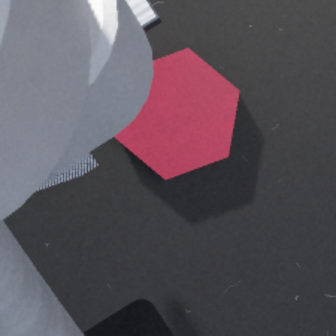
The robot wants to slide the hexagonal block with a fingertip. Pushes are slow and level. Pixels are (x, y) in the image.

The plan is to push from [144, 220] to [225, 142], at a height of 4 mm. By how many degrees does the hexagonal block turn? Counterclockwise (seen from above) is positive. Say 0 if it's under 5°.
45
